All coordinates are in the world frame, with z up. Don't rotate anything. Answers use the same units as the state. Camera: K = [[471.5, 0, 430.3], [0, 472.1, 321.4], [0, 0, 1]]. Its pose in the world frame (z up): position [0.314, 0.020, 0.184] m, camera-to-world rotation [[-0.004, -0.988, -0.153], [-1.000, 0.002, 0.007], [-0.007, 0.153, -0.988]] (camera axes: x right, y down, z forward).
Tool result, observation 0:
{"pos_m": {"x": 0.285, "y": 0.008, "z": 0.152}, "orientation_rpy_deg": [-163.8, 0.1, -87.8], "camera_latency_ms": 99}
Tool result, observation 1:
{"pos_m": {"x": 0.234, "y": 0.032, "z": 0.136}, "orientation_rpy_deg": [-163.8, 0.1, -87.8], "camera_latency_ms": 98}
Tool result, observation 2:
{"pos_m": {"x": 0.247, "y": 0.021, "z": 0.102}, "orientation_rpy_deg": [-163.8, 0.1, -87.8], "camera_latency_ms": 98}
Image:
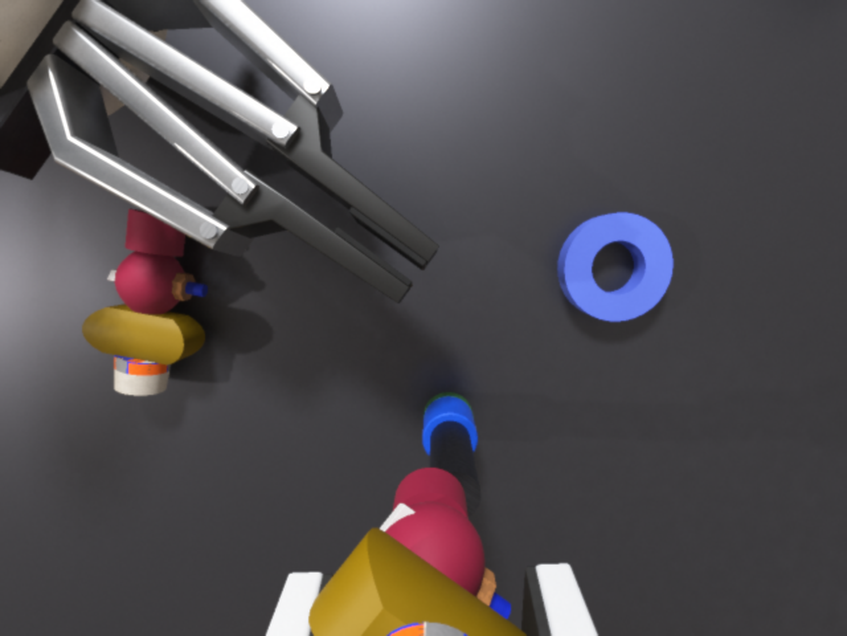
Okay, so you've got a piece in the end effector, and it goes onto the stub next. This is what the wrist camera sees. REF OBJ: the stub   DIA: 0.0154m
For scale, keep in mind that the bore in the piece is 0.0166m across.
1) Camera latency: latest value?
98 ms
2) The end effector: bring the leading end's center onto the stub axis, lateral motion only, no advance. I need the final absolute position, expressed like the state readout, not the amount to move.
{"x": 0.243, "y": 0.014, "z": 0.102}
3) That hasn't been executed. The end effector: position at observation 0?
{"x": 0.285, "y": 0.008, "z": 0.152}
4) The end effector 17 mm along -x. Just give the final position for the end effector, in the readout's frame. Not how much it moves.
{"x": 0.230, "y": 0.021, "z": 0.102}
